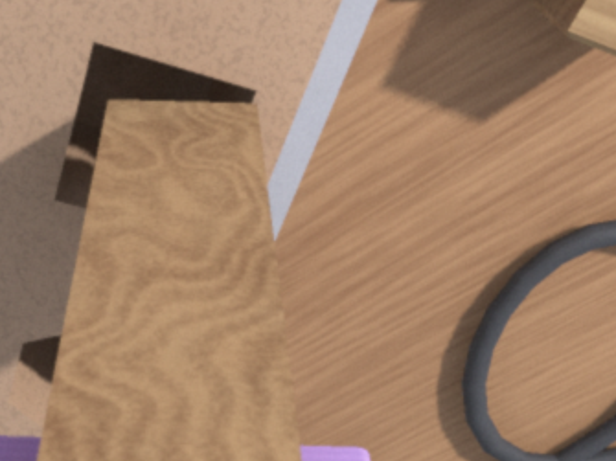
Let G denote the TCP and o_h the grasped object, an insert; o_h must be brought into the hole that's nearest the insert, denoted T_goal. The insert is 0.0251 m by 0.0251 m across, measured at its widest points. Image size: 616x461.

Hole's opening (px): [151, 147]
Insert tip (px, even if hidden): [180, 171]
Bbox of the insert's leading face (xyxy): [115, 104, 249, 232]
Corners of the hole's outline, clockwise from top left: [93, 41], [256, 90], [202, 238], [54, 200]
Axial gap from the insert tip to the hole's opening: 1.4 mm
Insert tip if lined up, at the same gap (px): [152, 150]
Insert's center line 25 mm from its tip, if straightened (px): [189, 240]
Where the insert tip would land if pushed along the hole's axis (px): [179, 167]
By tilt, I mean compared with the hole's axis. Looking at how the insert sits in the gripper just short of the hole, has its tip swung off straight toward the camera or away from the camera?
Its tip has swung 2.3° away from the camera.
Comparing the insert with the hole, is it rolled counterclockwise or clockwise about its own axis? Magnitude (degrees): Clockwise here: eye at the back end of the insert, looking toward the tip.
16.0° counterclockwise
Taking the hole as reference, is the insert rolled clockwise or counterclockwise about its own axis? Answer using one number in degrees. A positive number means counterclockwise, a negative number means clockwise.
16.0
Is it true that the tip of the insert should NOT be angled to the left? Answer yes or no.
no
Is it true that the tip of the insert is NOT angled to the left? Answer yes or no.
yes
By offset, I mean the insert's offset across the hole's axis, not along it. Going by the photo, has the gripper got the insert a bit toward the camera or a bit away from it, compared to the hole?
A bit away from the camera, 4.4 mm.
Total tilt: 4.7°
